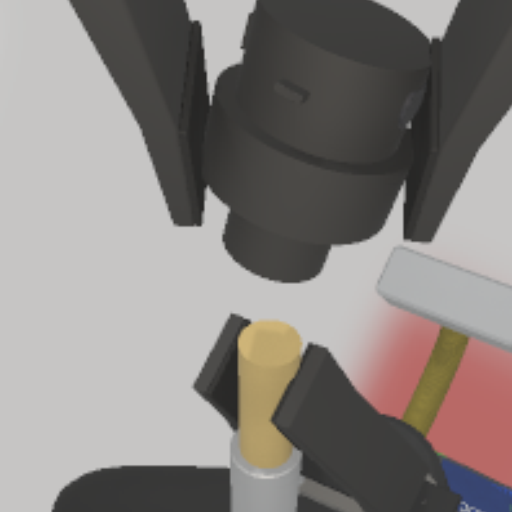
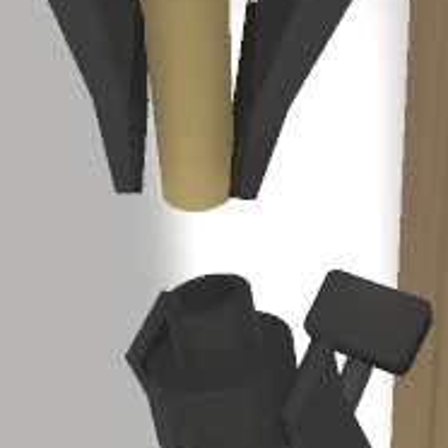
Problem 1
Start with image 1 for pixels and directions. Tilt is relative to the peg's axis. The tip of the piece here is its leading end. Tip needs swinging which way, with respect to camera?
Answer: Away from the camera.
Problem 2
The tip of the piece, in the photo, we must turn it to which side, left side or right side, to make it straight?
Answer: right
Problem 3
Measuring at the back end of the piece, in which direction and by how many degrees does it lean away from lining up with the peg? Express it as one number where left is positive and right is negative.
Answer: -14°
